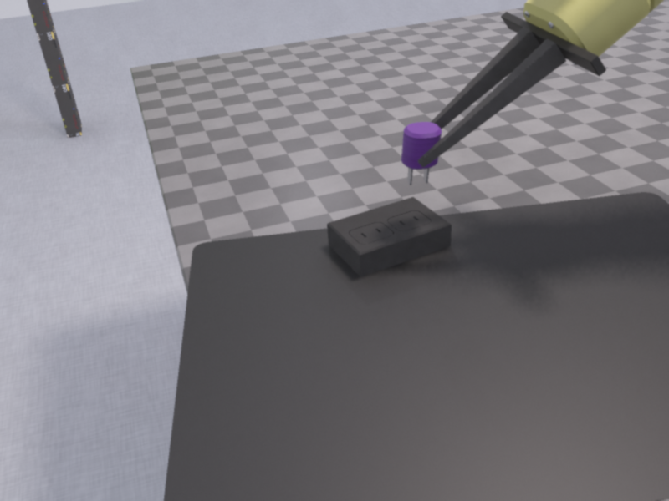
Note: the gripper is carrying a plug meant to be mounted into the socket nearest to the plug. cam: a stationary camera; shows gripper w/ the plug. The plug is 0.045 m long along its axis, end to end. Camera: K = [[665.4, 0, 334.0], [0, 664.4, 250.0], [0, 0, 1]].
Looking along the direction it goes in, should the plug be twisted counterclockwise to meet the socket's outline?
Yes.

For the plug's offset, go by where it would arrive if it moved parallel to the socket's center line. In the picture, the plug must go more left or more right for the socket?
More left

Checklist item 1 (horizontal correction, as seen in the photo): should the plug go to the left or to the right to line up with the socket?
Left

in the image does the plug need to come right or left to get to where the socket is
left

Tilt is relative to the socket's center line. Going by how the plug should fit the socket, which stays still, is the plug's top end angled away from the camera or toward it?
The top end is angled 5 degrees toward the camera.

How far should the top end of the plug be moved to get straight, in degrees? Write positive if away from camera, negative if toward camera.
+5°

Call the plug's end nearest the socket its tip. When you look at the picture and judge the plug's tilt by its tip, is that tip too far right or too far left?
The tip is too far left.

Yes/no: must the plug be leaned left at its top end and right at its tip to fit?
yes
